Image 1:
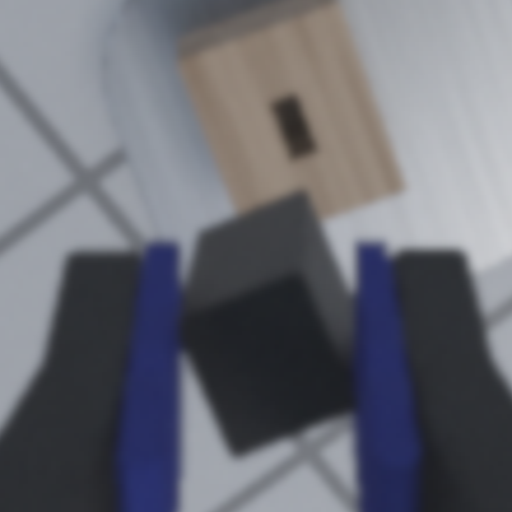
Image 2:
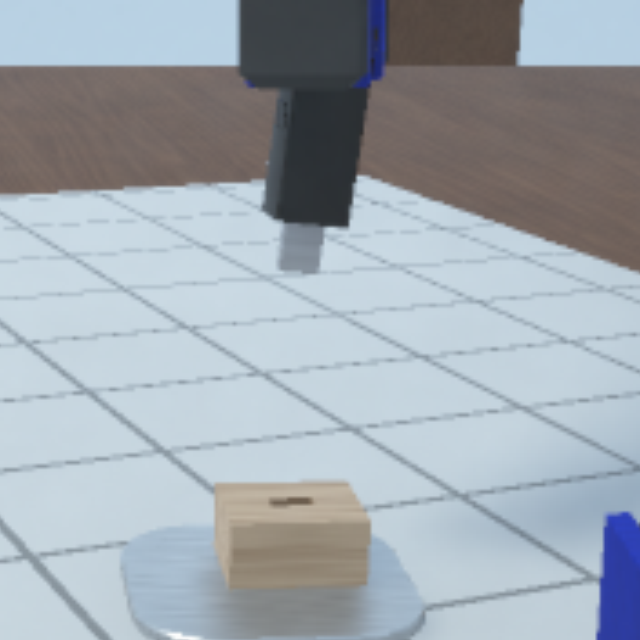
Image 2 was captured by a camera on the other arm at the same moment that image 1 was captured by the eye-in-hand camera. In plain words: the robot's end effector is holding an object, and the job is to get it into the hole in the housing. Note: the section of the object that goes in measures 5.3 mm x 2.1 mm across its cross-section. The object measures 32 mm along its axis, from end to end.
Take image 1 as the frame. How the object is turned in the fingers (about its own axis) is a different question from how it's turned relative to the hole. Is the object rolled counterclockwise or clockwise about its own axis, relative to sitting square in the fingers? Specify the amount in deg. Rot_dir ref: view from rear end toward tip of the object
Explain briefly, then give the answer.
Across its tip, its midline runs from (265, 253) to (291, 242)
Square in the fingers, that would run from (264, 248) to (292, 247)
So it's rolled about 23° counterclockwise
=> Counterclockwise, 23°

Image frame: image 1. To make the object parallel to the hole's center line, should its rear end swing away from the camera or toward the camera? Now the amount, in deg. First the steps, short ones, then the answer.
Tip at (278, 247)
30 mm back along its center line: (267, 356)
If it were straight, that would be at (300, 397)
The difference has a component of 44.9 px toward the camera
At about 14.69 px/mm, that's 44.9 / 14.69 = 3.1 mm
Its rear end leans asin(3.1 / 30) = 6° that way, so its tip points away from the camera
=> Away, 6°

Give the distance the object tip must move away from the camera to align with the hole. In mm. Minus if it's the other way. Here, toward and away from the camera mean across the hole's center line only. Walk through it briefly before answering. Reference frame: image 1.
Image 1: tip at (278, 247), hole at (293, 127)
Image 2: tip at (296, 271), hole at (291, 501)
Let g be the gap along the axis, d the offset away from image 1's camera, and s the offset to the right in image 1
s ≈ -3.0 mm
In image 1 it looks 8.8 mm out along the axis: 0.27 g + 0.96 d + 0.03 s = 8.8
In image 2 it looks 30.2 mm out along the axis: 0.94 g - 0.35 s = 30.2
Solving: g = 31.0 mm, d = 0.5 mm
=> -0.5

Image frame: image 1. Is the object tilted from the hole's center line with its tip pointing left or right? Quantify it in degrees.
Right, 3°
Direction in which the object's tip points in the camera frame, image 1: [0.02, -0.17, 0.99]
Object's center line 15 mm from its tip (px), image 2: (313, 157)
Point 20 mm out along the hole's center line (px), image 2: (297, 359)
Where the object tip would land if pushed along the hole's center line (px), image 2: (287, 494)
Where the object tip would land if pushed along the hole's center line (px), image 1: (262, 138)

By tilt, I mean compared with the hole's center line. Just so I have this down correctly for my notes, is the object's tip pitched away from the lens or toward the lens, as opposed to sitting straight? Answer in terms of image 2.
Toward

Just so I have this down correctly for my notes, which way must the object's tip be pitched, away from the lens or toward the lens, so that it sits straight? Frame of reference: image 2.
Away
